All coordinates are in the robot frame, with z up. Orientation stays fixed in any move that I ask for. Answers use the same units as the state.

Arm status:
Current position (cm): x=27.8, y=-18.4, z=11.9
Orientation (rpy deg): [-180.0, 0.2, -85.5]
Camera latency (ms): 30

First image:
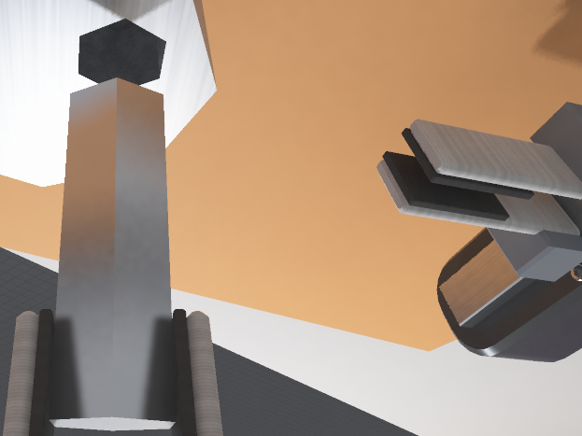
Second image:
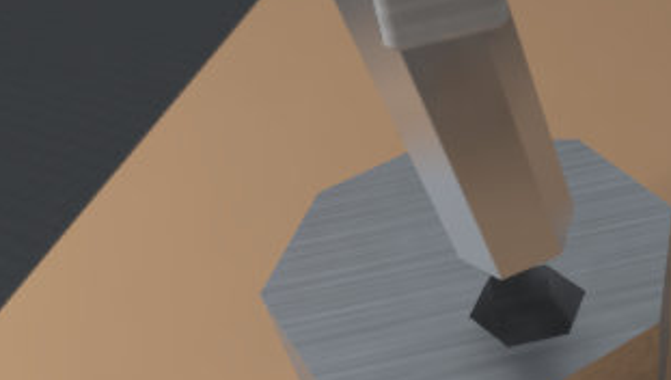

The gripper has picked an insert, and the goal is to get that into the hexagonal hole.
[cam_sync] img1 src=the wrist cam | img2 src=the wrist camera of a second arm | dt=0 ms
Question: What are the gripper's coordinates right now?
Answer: x=27.8, y=-18.4, z=11.9
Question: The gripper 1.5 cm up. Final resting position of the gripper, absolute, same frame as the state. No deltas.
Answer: x=27.8, y=-18.4, z=13.4
